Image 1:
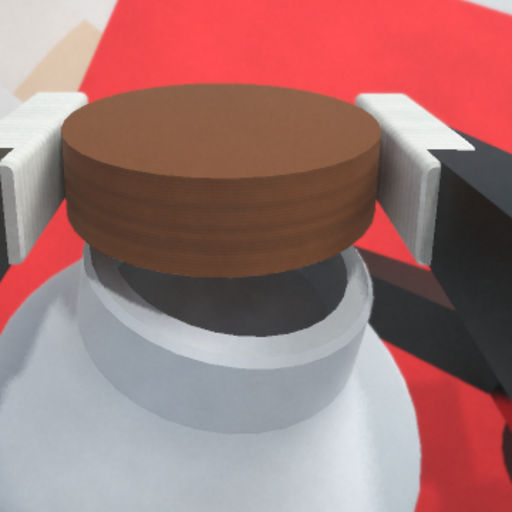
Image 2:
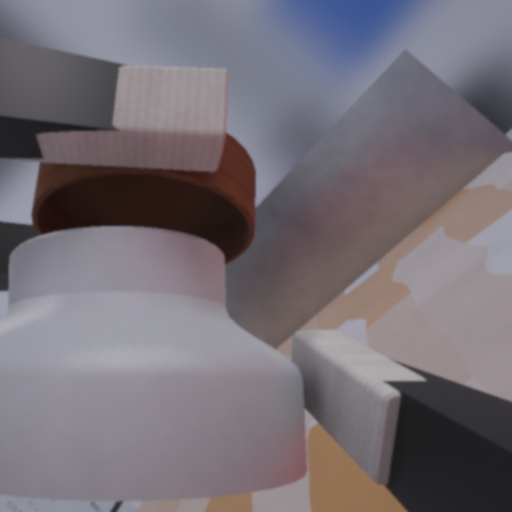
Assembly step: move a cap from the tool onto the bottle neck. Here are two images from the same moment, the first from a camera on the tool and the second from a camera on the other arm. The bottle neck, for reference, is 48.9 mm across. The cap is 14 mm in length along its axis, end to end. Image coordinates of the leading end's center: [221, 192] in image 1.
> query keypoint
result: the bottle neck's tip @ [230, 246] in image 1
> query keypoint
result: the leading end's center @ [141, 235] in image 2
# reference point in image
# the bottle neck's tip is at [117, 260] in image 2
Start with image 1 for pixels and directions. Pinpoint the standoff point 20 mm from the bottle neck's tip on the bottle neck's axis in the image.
[251, 140]
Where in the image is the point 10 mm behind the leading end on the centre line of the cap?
[221, 139]
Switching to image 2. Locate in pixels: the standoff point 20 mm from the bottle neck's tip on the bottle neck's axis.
[117, 178]
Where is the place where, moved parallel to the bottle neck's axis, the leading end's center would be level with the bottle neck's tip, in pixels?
[141, 262]
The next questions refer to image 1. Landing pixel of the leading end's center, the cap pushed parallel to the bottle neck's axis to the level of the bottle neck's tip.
[215, 225]
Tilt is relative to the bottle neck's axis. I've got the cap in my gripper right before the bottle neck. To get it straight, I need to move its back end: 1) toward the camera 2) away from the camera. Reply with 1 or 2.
1
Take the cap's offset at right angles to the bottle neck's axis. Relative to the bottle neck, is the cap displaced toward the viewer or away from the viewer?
Away from the viewer
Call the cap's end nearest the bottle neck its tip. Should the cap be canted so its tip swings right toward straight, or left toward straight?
Left
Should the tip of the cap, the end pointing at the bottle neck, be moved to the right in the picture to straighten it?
No
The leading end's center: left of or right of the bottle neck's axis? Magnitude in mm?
left, 3.4 mm
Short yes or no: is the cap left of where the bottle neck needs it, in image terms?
Yes
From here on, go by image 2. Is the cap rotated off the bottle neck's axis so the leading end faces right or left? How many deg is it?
left, 5.4 degrees
